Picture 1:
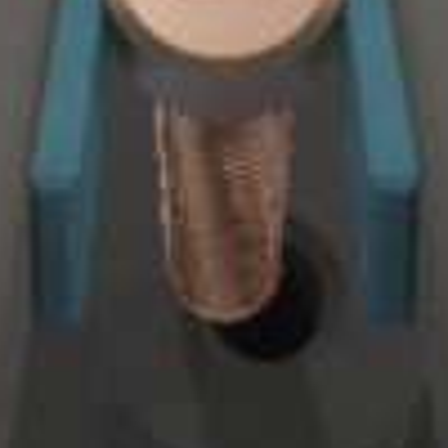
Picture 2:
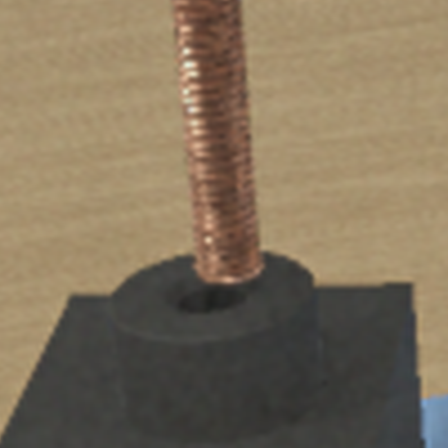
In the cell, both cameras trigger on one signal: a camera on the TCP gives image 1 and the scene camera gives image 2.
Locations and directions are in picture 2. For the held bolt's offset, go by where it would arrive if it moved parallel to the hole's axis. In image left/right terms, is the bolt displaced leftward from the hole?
No

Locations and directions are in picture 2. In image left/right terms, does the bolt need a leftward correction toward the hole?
Yes

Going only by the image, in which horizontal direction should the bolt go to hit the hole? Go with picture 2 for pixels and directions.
Leftward

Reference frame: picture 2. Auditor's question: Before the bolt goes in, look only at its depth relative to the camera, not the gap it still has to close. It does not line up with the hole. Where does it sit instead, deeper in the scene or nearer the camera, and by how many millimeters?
Nearer the camera, 2 mm

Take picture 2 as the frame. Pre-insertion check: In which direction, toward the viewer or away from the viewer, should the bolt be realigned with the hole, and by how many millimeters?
Away from the viewer, 2 mm

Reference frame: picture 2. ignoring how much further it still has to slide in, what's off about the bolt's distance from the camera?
it's too close

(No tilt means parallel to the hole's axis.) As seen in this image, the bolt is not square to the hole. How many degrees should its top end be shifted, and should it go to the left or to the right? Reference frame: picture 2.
2 degrees, to the left
